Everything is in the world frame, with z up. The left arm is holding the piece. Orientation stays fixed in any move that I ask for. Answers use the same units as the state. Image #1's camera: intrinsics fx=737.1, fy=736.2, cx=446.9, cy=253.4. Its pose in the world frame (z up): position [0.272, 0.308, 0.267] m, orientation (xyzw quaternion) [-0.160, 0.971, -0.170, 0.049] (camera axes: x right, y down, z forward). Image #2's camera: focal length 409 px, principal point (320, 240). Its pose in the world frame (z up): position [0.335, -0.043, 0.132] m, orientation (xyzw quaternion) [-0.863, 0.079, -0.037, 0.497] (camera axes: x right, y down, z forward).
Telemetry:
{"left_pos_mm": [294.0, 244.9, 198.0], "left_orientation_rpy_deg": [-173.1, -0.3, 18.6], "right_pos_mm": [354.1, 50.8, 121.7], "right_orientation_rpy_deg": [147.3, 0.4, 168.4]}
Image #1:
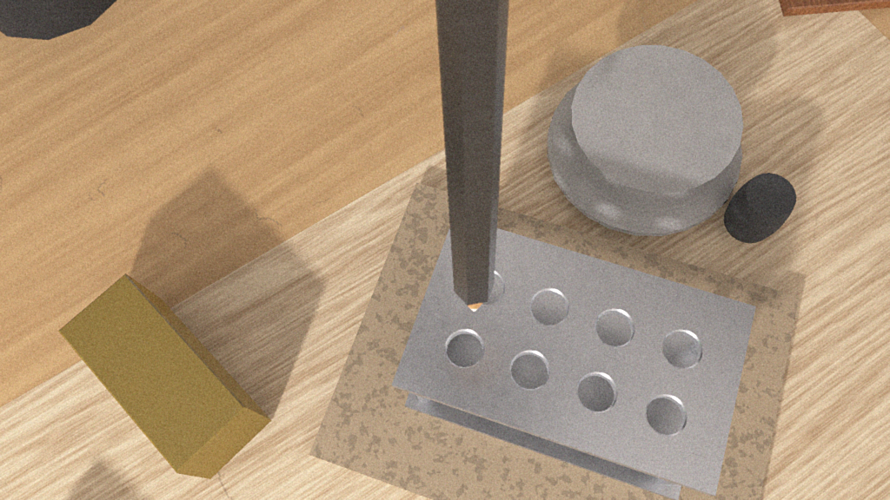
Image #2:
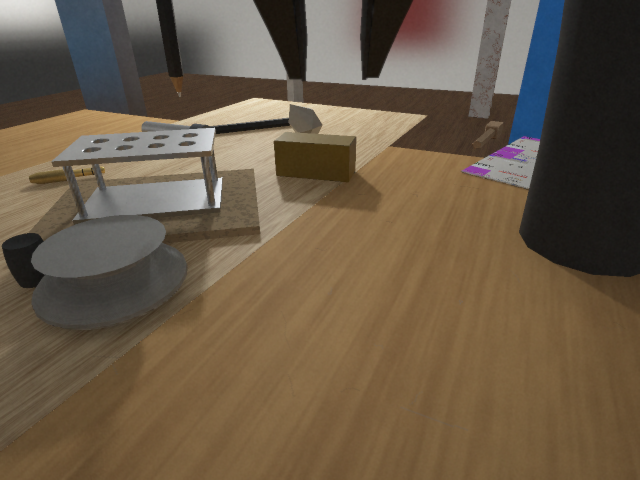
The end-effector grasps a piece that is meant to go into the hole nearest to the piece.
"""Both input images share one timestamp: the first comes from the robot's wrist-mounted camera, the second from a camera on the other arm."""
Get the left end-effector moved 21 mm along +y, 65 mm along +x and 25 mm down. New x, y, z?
[359.0, 265.9, 173.0]
